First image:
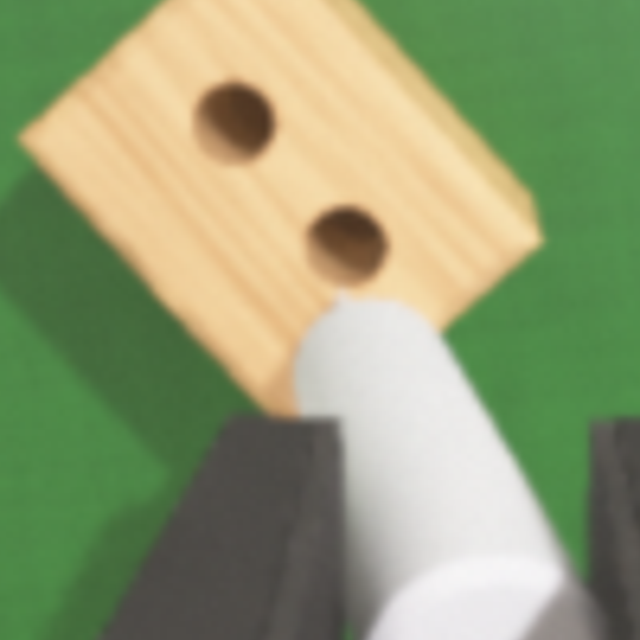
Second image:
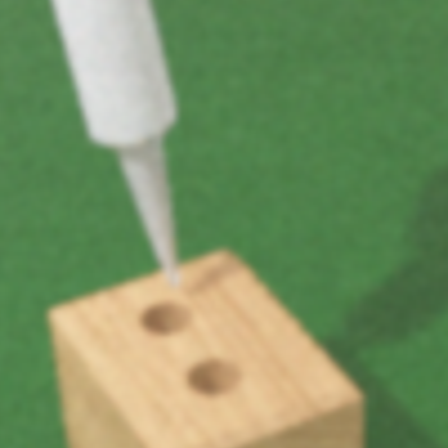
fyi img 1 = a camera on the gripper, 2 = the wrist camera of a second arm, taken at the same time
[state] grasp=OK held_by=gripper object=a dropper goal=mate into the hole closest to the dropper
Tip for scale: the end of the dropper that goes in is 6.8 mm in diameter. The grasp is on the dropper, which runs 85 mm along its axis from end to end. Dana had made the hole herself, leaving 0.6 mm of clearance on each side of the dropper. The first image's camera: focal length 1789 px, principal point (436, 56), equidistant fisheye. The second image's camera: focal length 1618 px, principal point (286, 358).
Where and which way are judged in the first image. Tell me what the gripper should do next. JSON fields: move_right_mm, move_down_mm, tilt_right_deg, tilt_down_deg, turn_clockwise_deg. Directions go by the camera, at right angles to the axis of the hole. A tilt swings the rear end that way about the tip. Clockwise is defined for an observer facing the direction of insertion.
{"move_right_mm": 0.2, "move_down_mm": -4.3, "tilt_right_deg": -9, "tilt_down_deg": 0, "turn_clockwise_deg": 0}
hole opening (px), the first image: (345, 246)
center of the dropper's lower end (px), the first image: (341, 299)
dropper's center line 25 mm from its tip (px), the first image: (367, 366)
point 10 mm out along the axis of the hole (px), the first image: (338, 267)
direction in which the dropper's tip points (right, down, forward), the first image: [-0.13, -0.08, 0.99]
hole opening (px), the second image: (166, 317)
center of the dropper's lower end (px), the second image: (174, 283)
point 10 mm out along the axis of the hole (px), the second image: (161, 262)
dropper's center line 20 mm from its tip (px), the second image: (144, 167)
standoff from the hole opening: 3.2 mm
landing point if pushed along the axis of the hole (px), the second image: (175, 300)
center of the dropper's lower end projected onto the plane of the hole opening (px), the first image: (344, 292)
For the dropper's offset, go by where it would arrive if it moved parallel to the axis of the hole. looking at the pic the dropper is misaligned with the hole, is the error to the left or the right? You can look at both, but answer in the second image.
to the right
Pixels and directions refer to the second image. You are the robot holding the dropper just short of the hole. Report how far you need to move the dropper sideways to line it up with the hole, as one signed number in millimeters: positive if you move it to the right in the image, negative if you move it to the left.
-1.6 mm
